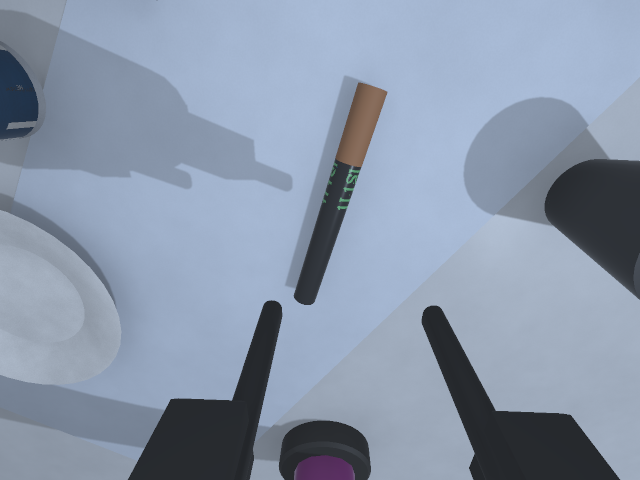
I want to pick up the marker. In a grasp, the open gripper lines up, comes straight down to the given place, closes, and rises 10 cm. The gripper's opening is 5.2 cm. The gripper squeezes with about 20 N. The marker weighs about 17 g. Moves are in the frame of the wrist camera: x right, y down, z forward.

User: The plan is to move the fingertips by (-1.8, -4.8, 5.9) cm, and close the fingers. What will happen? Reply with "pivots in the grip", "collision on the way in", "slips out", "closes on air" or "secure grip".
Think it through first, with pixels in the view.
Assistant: Open fingertips: (264, 202) and (354, 204)
Their height above the table: 2.0 cm
Way in: clear.
Between the pads: nothing. They close 0.4 cm short of it.
Answer: closes on air
